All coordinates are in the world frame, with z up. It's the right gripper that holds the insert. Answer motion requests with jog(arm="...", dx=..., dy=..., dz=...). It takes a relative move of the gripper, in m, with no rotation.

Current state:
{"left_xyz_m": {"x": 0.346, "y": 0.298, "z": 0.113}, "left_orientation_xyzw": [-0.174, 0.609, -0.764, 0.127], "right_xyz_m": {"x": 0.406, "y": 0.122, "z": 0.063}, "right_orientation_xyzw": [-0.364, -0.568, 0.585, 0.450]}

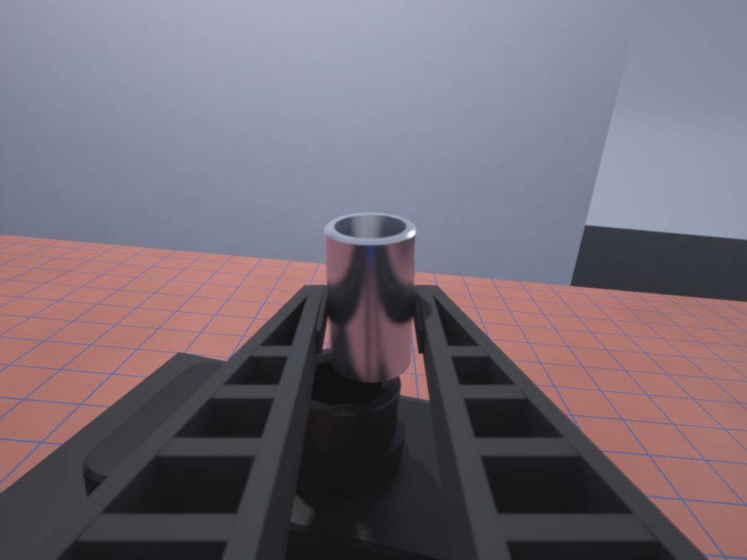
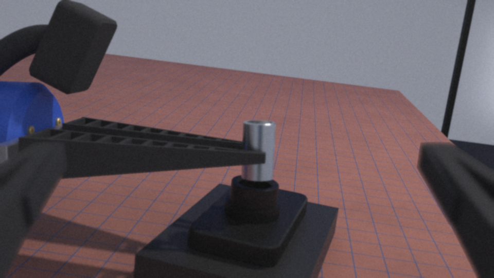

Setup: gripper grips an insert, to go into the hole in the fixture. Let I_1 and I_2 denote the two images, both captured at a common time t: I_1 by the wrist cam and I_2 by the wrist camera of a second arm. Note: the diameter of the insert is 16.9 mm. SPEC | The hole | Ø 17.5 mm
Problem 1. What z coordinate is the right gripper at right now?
0.063 m
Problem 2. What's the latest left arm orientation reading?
[-0.174, 0.609, -0.764, 0.127]
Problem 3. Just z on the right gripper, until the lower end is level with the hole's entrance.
jog(arm="right", dx=0.000, dy=0.000, dz=-0.005)
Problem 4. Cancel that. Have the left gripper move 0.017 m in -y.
jog(arm="left", dx=0.000, dy=-0.017, dz=0.000)
